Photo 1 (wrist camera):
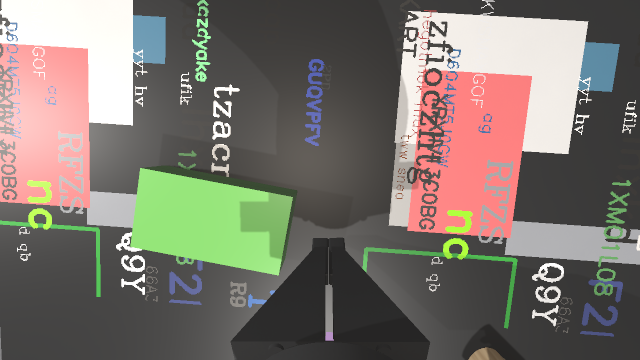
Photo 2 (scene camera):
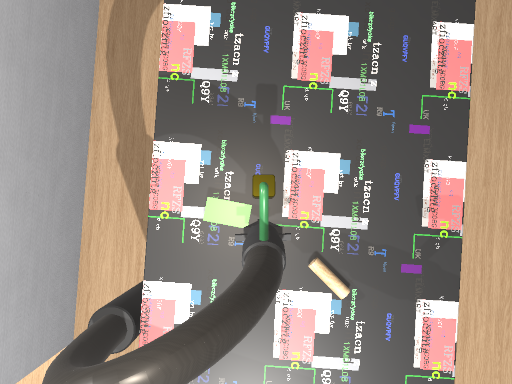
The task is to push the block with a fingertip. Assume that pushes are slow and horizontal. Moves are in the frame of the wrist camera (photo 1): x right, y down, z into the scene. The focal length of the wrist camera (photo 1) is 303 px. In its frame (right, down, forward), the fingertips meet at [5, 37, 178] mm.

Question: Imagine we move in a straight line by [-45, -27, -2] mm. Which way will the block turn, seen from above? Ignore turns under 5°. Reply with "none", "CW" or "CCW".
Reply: CCW
